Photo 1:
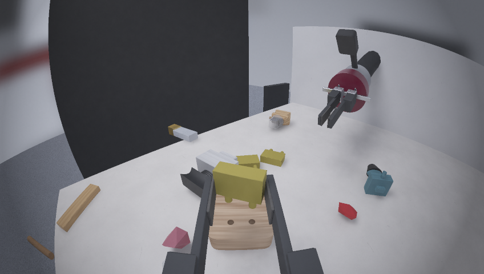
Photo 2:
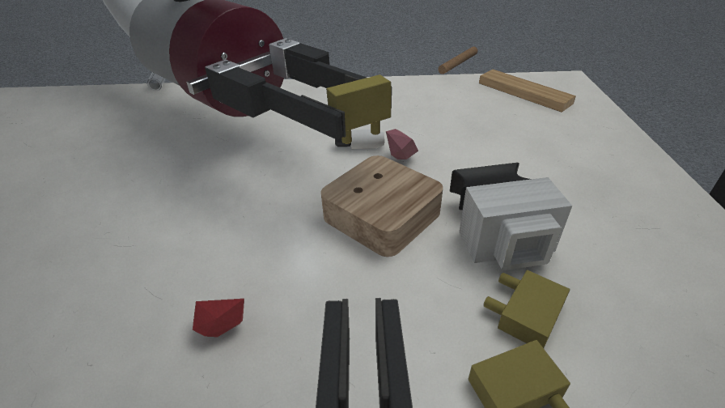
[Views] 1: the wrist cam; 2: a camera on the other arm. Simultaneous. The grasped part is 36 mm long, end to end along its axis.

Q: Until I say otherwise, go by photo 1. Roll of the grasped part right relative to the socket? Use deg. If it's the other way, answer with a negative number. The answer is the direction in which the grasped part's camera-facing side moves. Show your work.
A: Across its leading end, its midline runs from (225, 199) to (256, 207)
Matched to the socket, that would run from (224, 203) to (256, 203)
So it's rolled about 20° left
So: -20

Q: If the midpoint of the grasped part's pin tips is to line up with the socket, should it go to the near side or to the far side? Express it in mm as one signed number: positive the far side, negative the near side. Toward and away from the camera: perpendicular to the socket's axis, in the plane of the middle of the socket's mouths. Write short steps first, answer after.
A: Photo 1: leading end at (240, 203), socket at (241, 222)
Photo 2: leading end at (361, 137), socket at (368, 182)
Let g be the gap along the axis, d the offset away from photo 1's camera, and s the offset to the right in photo 1
s ≈ -0.4 mm
In photo 1 it looks 16.0 mm out along the axis: 0.59 g + 0.81 d = 16.0
In photo 2 it looks 29.8 mm out along the axis: 0.8 g - 0.4 d - 0.45 s = 29.8
Solving: g = 34.4 mm, d = -5.3 mm
So: +5.3

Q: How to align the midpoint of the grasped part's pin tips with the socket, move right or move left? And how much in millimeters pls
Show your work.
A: Leading end at (240, 203), socket at (241, 222)
Gap along the axis ≈ 34.4 mm
Pushed straight in, it lands at (241, 226)
Its miss has a component of 0.4 px left
Scale that way ≈ 1.02 px/mm
Offset = 0.4 / 1.02 = 0.4 mm
So: 0.4 mm right

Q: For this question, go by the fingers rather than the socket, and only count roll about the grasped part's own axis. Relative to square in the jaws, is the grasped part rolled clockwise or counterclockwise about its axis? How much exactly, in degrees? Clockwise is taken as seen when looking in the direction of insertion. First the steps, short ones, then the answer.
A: Across its leading end, its midline runs from (225, 199) to (256, 207)
Square in the fingers, that would run from (224, 203) to (256, 203)
So it's rolled about 20° clockwise
So: 20 degrees clockwise
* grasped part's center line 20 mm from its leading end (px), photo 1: (240, 186)
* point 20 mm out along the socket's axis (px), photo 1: (241, 209)
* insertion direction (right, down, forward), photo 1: [0.01, 0.90, 0.44]
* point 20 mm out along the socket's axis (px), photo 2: (367, 159)
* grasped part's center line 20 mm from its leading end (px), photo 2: (360, 109)
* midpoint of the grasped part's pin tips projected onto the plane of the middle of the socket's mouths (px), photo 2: (362, 179)
